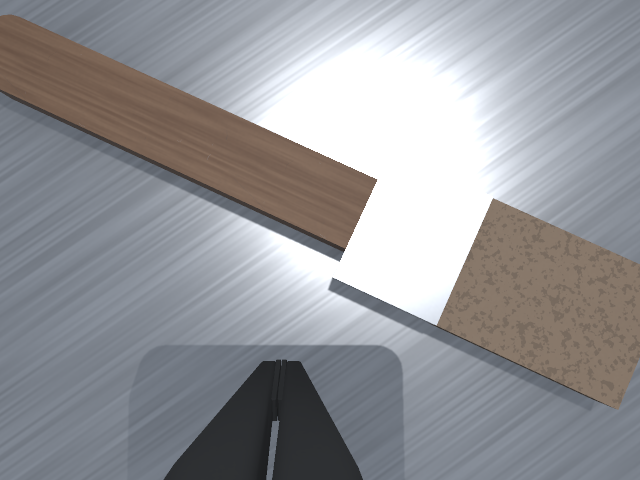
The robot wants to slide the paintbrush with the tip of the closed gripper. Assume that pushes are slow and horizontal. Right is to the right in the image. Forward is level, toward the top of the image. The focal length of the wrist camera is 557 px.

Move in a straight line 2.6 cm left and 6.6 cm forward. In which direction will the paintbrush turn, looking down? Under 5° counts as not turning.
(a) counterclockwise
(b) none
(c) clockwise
c
